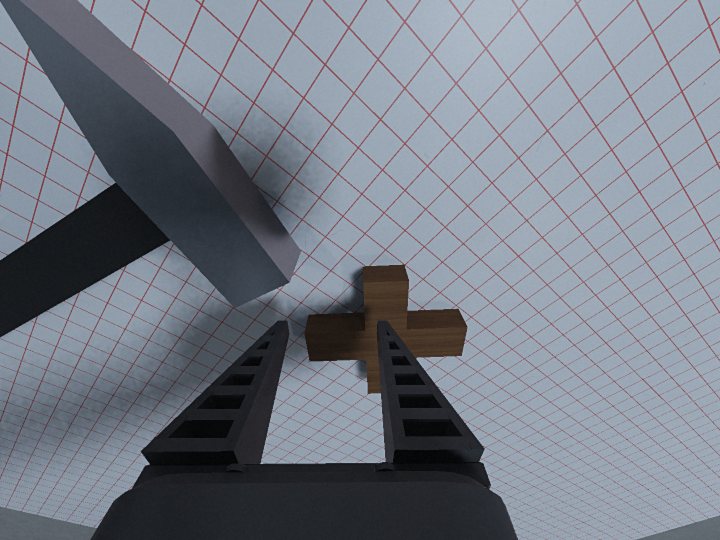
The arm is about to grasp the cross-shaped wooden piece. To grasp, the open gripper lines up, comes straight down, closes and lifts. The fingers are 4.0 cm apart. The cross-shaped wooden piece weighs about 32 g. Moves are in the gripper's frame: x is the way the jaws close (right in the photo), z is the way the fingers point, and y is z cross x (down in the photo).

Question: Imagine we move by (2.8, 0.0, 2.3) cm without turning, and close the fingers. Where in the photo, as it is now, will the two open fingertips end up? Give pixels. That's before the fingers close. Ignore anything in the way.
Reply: (351, 296) and (427, 296)

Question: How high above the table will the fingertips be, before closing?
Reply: 1.0 cm

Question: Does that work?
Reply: Yes

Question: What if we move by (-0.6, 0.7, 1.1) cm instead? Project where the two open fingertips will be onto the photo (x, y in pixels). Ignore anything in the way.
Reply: (283, 323) and (363, 323)

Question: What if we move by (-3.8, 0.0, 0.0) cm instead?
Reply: (202, 327) and (292, 327)

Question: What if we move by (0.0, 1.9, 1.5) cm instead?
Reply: (298, 335) and (373, 335)

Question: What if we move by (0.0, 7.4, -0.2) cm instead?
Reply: (302, 427) and (371, 426)

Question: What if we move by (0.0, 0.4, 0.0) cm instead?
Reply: (289, 333) and (376, 333)

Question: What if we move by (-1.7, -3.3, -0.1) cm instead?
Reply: (234, 264) and (337, 264)

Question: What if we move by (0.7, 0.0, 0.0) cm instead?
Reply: (304, 327) and (393, 327)
